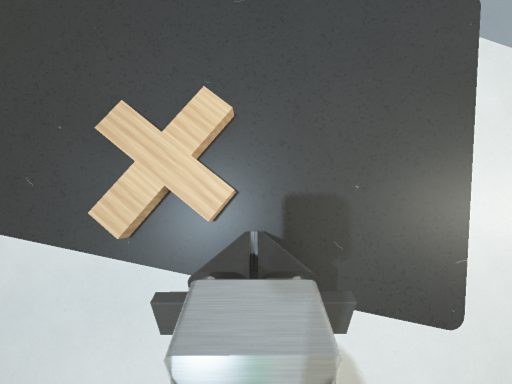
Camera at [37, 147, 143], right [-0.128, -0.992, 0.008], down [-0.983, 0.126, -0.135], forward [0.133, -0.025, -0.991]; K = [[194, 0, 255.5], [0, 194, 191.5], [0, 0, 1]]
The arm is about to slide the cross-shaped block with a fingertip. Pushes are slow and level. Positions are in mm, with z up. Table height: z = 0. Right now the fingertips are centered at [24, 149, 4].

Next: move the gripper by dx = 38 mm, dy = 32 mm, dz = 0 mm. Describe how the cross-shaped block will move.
It slides along with almost no turn.
